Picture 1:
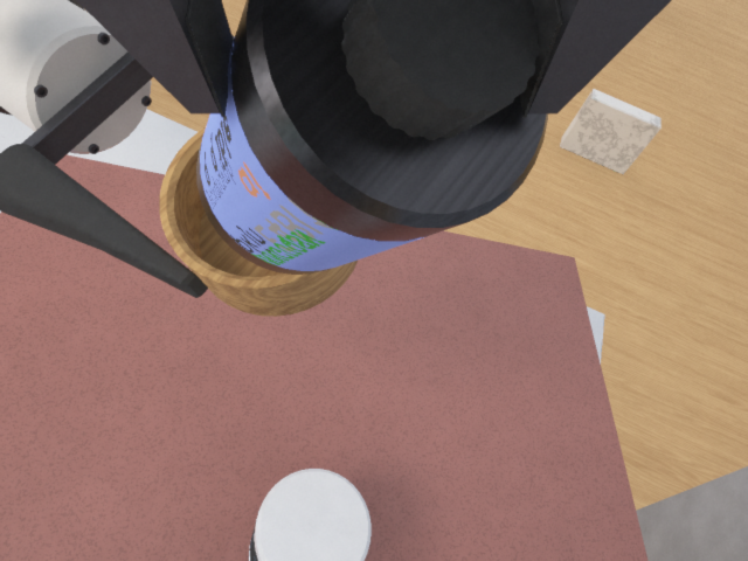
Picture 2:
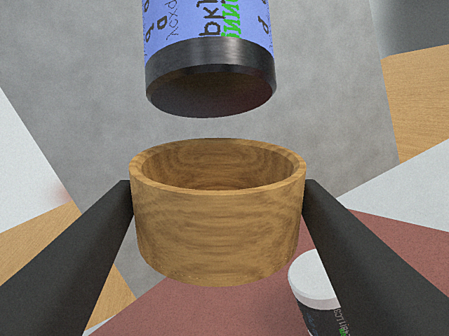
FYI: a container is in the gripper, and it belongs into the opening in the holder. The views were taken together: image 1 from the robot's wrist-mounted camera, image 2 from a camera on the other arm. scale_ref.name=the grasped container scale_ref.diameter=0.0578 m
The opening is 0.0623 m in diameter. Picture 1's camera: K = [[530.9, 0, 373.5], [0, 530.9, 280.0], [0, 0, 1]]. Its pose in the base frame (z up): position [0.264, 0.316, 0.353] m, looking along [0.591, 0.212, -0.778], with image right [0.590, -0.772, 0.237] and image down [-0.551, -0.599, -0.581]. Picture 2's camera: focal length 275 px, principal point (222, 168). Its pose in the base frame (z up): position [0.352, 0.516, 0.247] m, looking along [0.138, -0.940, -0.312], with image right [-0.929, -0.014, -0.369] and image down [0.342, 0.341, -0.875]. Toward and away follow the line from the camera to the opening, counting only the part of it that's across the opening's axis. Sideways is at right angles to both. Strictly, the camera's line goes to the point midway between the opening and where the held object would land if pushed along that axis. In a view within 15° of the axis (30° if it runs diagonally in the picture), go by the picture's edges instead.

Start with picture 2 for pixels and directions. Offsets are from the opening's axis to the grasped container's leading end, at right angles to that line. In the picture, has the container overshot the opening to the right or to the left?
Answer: It has overshot to the left.

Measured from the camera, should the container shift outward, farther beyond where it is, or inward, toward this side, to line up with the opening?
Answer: Inward

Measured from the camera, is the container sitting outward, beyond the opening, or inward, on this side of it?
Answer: Outward

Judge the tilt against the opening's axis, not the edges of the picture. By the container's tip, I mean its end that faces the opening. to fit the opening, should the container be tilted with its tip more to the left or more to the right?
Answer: left

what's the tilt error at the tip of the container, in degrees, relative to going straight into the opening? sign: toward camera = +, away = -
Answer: +27°
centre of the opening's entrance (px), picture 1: (260, 192)
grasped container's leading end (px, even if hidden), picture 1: (293, 182)
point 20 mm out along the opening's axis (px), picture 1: (248, 161)
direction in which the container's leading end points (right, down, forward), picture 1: [-0.40, 0.09, 0.91]
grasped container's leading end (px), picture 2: (212, 99)
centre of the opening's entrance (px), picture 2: (217, 157)
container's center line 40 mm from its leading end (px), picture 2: (206, 17)
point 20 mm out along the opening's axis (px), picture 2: (217, 109)
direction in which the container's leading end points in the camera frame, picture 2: [0.07, 0.99, -0.12]
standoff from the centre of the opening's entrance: 21.8 mm
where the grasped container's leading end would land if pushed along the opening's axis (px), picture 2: (212, 146)
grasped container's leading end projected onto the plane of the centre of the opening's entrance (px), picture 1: (302, 214)

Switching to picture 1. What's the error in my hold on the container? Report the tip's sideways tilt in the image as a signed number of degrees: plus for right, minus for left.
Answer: -17°

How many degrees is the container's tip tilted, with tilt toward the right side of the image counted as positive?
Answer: -17°
